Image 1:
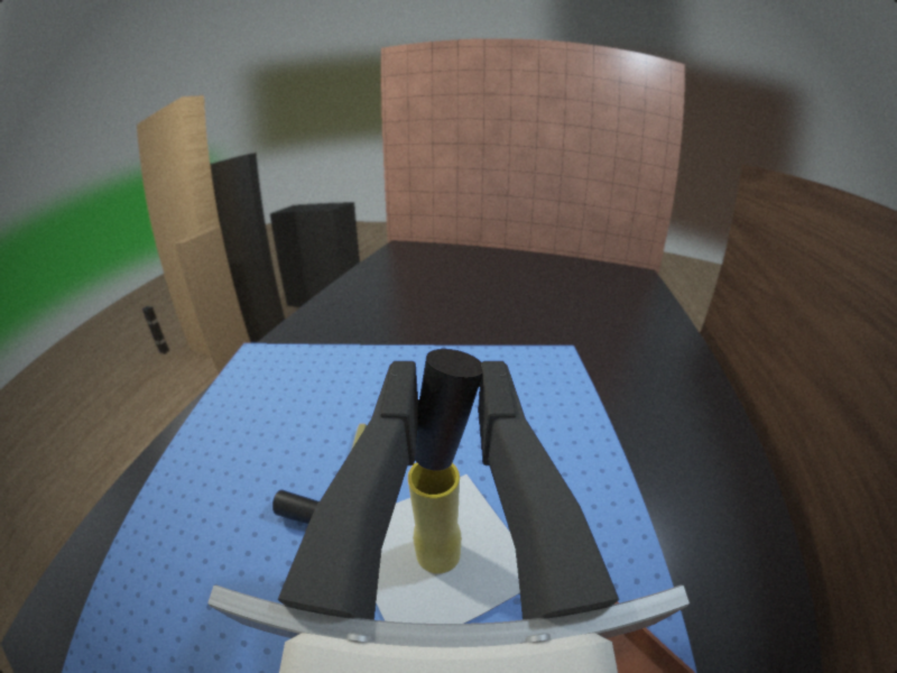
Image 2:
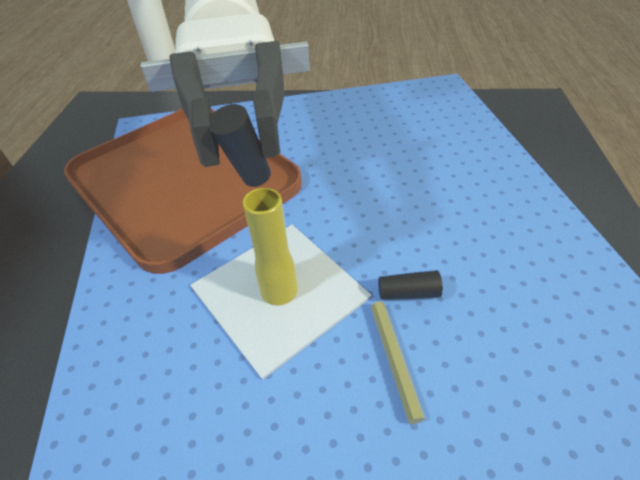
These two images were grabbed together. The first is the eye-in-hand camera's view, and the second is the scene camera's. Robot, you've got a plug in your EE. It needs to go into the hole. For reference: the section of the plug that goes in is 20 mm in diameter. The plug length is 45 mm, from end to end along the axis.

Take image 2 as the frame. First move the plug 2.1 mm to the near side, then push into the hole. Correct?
No. Swing the plug's rear end 12° right and 9° to the far side, pivoting on its tip. Then make that move, and push it straight in.
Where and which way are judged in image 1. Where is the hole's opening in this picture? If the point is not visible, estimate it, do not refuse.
(433, 476)
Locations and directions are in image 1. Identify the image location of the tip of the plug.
(433, 455)
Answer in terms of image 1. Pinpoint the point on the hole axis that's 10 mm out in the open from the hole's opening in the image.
(433, 463)
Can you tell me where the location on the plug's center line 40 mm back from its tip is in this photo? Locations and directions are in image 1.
(452, 374)
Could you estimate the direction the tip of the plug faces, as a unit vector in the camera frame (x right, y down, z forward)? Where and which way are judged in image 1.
[-0.20, 0.91, 0.37]
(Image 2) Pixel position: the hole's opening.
(262, 200)
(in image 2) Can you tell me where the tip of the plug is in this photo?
(256, 175)
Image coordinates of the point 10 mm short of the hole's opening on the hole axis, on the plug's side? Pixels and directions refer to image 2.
(259, 187)
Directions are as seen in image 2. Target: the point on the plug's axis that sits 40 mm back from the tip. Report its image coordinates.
(231, 126)
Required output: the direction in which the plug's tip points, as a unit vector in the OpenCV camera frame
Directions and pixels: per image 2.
[0.20, 0.50, 0.84]
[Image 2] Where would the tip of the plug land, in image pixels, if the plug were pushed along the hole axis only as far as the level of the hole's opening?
(261, 198)
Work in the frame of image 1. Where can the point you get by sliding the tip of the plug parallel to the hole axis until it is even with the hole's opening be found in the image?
(434, 479)
